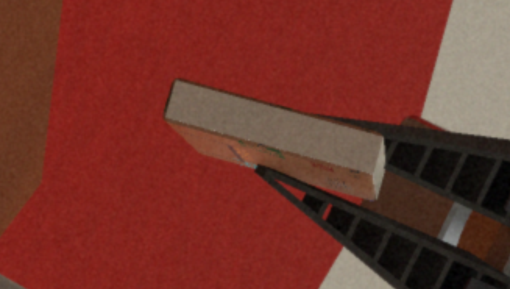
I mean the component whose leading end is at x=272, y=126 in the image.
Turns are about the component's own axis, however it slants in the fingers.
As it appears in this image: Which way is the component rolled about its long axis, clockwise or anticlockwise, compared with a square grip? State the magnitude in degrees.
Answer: 11° anticlockwise
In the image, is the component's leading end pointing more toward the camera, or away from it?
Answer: toward
